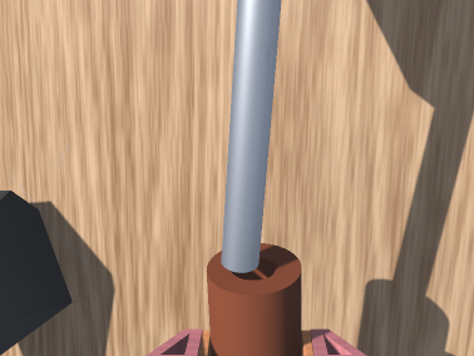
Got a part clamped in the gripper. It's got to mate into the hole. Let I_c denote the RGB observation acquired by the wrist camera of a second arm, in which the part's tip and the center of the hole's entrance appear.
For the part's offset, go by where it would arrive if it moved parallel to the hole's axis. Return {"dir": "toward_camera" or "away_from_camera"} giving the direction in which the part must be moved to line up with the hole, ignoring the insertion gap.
{"dir": "away_from_camera"}
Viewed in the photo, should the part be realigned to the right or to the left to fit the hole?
Right
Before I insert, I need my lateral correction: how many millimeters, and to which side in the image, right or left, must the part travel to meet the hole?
3 mm, right
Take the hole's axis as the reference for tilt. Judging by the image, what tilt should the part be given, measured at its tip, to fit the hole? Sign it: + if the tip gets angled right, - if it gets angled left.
5°
